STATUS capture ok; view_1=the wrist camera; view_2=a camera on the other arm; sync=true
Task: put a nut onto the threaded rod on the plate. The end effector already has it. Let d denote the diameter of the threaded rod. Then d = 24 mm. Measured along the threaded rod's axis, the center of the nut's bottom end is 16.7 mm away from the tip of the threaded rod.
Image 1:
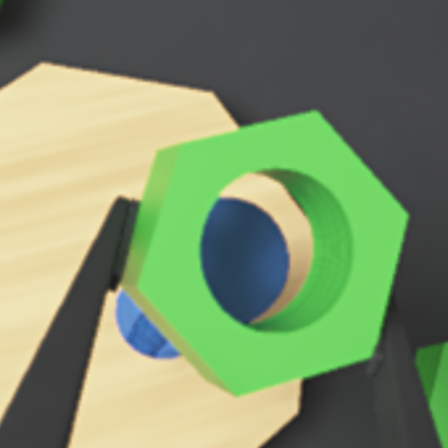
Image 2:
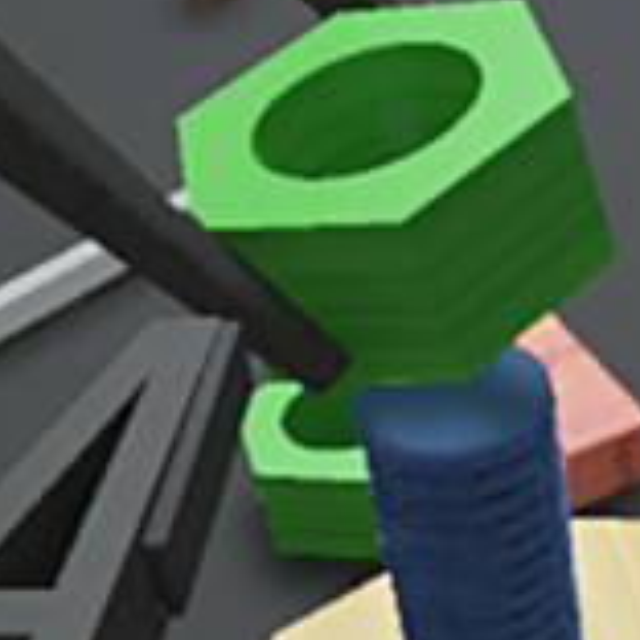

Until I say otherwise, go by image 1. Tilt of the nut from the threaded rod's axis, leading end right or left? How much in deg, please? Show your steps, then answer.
Leading end at (243, 247)
20 mm back along its center line: (277, 249)
If it were straight, that would be at (269, 227)
The difference has a component of 8.7 px right
At about 6.35 px/mm, that's 8.7 / 6.35 = 1.4 mm
Its back end leans asin(1.4 / 20) = 4° that way, so its leading end points left
Answer: 4 degrees left
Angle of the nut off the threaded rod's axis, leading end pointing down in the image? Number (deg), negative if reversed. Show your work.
Leading end at (243, 247)
20 mm back along its center line: (277, 249)
If it were straight, that would be at (269, 227)
The difference has a component of 21.9 px down in the image
At about 6.58 px/mm, that's 21.9 / 6.58 = 3.3 mm
Its back end leans asin(3.3 / 20) = 9° that way, so its leading end points up in the image
Answer: -9
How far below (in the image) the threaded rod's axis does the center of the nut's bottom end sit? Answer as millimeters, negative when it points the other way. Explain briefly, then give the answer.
Leading end at (243, 247), threaded rod at (229, 258)
Gap along the axis ≈ 16.7 mm
Pushed straight on, it lands at (224, 262)
Its miss has a component of 3.4 px down in the image
Scale that way ≈ 5.6 px/mm
Offset = 3.4 / 5.6 = 0.6 mm
Answer: +0.6
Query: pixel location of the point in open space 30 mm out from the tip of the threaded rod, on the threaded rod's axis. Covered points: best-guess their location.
(265, 230)
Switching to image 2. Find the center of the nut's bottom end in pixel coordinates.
(429, 264)
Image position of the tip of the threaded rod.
(453, 389)
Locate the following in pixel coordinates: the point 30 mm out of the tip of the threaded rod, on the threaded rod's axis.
(415, 161)
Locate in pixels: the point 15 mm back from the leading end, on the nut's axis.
(383, 151)
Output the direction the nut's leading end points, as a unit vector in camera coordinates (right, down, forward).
[0.21, 0.72, 0.66]
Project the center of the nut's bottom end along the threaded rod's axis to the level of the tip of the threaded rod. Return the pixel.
(449, 385)
